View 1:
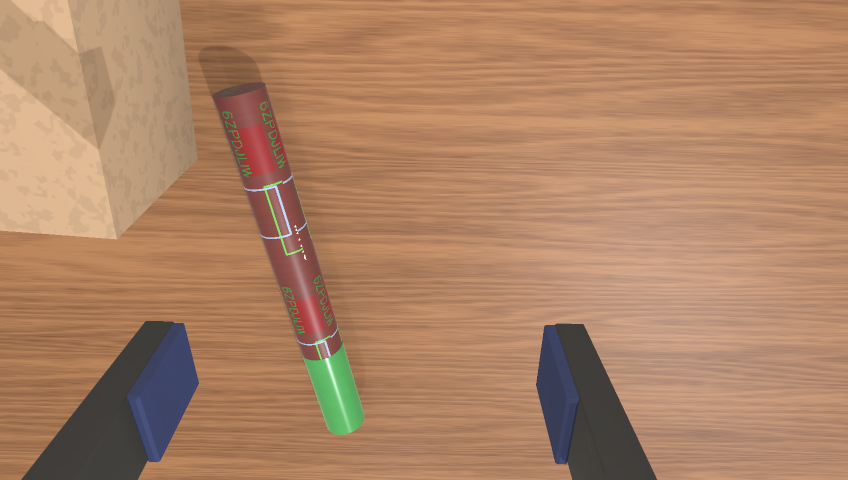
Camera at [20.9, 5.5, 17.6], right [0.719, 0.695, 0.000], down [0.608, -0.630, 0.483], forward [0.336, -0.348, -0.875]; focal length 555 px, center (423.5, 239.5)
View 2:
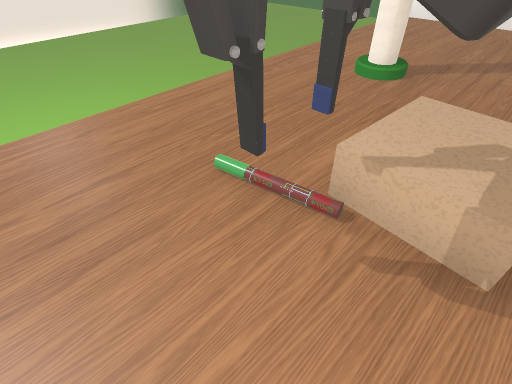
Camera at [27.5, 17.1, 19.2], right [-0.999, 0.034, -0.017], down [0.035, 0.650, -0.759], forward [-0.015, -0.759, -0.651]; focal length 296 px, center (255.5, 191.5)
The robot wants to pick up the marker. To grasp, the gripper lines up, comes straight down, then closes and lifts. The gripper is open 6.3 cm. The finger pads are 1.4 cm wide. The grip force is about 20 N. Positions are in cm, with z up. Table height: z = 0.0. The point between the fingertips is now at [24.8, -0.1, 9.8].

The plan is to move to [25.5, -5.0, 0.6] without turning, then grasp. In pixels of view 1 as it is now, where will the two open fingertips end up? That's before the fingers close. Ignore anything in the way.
[226, 271] and [400, 272]

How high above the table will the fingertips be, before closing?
0.6 cm

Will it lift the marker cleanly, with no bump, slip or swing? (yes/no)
yes
